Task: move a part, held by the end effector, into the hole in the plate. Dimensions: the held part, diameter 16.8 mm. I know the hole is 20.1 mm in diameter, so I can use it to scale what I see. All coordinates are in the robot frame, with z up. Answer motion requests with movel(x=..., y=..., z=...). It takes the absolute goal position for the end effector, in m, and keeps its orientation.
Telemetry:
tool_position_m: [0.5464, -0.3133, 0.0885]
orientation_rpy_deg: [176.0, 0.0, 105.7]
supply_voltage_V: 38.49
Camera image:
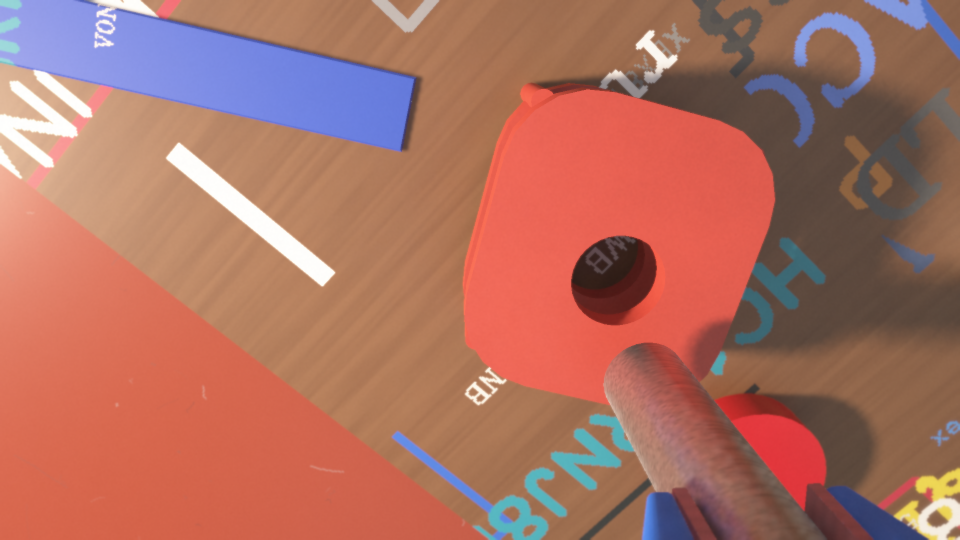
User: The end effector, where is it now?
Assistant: [0.5464, -0.3133, 0.0885]
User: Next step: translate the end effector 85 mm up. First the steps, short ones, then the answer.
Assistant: Now at [0.5464, -0.3133, 0.0885]
Move by [0.0000, 0.0000, 0.0850]
x: 0.5464 + 0.0000 = 0.5464
y: -0.3133 + 0.0000 = -0.3133
z: 0.0885 + 0.0850 = 0.1735
Final answer: movel(x=0.5464, y=-0.3133, z=0.1735)
